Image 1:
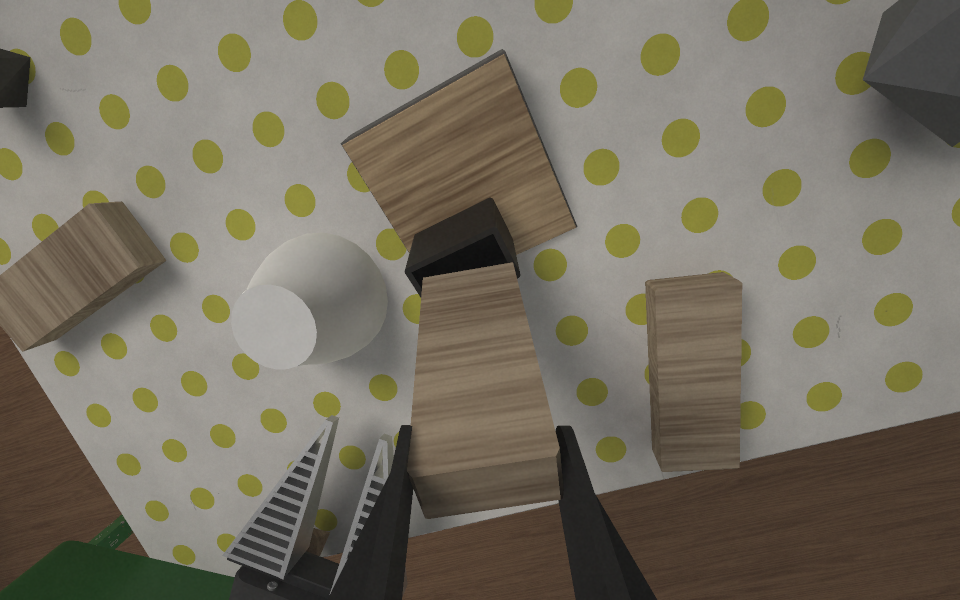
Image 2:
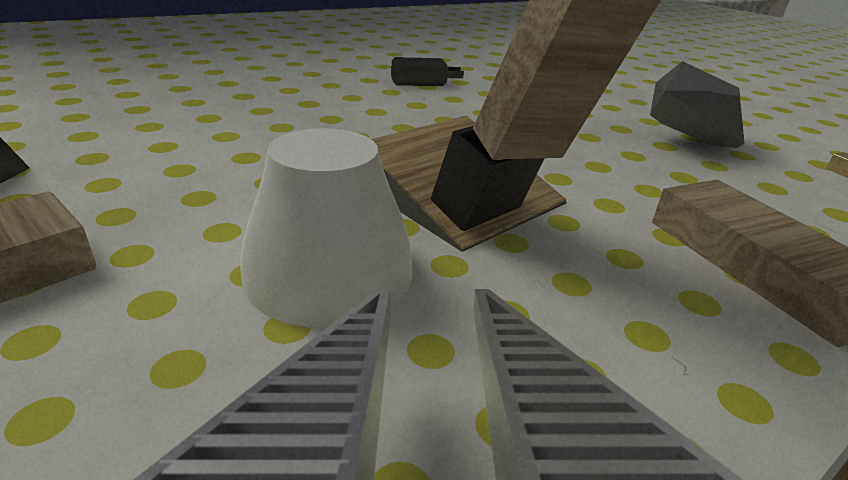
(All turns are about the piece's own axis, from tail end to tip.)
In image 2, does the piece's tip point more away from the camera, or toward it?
away

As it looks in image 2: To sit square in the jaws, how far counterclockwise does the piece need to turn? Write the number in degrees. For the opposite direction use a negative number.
-10.7
